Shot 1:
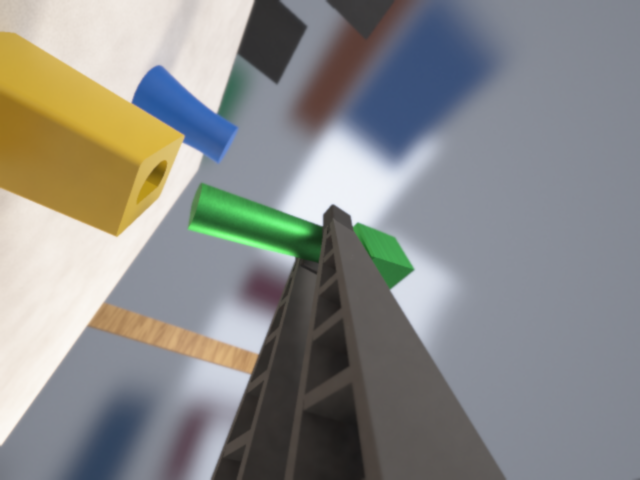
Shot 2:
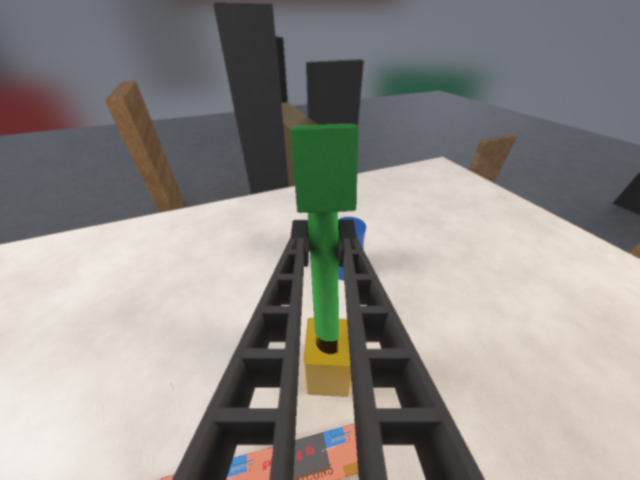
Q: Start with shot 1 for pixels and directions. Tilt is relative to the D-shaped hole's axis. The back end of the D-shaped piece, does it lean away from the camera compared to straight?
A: Yes

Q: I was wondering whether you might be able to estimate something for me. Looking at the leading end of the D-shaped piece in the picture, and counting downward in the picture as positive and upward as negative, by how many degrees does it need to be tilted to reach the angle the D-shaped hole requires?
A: -11°

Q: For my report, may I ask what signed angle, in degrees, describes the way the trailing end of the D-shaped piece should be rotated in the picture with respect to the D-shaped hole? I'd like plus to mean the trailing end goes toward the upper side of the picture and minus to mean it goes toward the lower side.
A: -11°

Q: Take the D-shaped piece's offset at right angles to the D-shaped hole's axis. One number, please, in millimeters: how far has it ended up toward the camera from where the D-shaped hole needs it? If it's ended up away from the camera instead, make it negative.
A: +1.5 mm

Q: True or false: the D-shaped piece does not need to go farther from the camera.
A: False
